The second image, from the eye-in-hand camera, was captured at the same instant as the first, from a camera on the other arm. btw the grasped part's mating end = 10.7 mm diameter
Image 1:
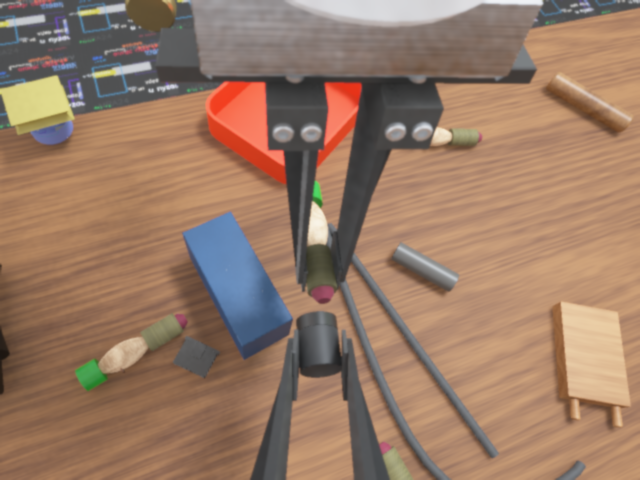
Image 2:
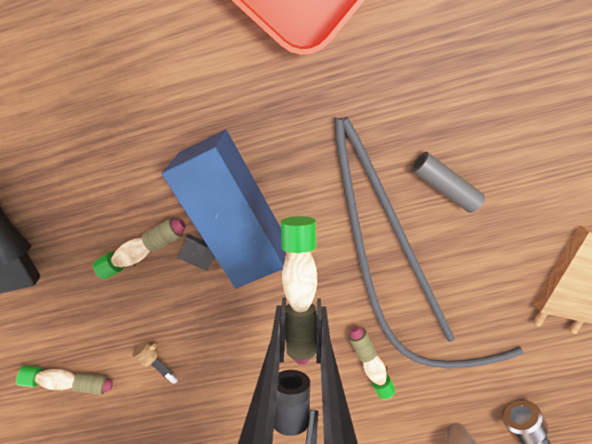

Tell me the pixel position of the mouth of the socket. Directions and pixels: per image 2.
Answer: (291, 381)
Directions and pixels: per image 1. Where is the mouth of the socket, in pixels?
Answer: (316, 319)
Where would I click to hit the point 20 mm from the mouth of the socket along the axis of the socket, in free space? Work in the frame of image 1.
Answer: (312, 281)
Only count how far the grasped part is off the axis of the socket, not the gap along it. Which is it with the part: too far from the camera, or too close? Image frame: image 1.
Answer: Too far from the camera, 2.7 mm.
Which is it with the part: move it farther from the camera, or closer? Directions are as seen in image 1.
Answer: Move it closer to the camera, 2.7 mm.
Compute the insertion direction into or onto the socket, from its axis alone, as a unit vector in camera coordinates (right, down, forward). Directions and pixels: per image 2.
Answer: [-0.02, 0.96, 0.30]
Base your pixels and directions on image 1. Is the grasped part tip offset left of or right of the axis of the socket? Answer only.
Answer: right
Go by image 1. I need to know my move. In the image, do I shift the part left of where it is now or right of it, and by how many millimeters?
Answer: Left of it, 4.6 mm
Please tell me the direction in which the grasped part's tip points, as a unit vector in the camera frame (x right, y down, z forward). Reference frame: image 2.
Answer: [0.02, 0.96, 0.29]
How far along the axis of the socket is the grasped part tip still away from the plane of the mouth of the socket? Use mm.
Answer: 10.4 mm
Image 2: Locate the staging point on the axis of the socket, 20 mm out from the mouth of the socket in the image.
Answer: (291, 345)
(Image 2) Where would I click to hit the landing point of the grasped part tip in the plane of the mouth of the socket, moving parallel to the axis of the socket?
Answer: (301, 379)
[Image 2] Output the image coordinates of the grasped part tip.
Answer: (301, 360)
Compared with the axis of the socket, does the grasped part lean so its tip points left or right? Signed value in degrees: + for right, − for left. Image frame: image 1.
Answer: 2
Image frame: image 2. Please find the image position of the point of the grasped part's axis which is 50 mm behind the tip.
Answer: (299, 264)
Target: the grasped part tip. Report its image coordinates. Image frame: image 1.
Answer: (324, 301)
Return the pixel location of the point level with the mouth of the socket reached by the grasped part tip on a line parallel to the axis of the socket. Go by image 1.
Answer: (326, 321)
